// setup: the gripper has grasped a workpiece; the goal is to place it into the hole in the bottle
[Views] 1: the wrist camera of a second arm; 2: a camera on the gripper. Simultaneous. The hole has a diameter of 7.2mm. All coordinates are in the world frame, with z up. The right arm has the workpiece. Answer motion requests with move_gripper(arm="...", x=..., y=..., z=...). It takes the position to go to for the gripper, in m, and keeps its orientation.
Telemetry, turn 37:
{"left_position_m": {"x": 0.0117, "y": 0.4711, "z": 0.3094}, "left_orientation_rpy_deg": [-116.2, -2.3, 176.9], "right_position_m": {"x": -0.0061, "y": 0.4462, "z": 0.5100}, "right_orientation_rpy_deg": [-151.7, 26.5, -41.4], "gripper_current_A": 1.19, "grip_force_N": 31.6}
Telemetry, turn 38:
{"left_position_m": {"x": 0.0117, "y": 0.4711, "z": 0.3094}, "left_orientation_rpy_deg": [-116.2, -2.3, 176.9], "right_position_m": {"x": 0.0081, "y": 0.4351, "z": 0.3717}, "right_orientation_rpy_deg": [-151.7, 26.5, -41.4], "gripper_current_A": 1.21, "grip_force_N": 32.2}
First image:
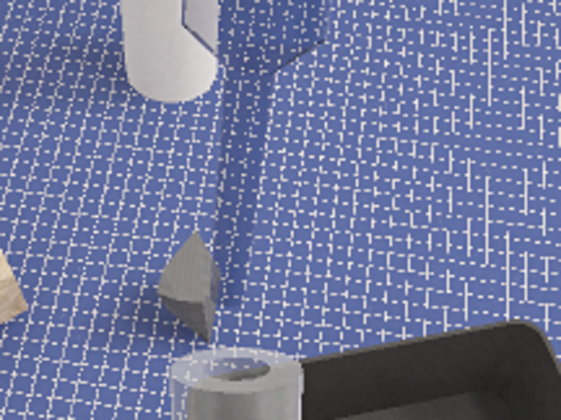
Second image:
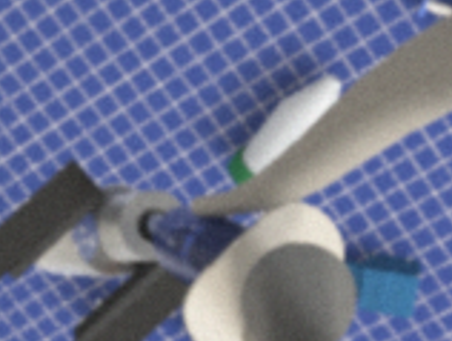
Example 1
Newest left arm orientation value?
[-116.2, -2.3, 176.9]
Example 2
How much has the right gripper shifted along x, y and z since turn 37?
{"x": 0.0142, "y": -0.0111, "z": -0.1383}
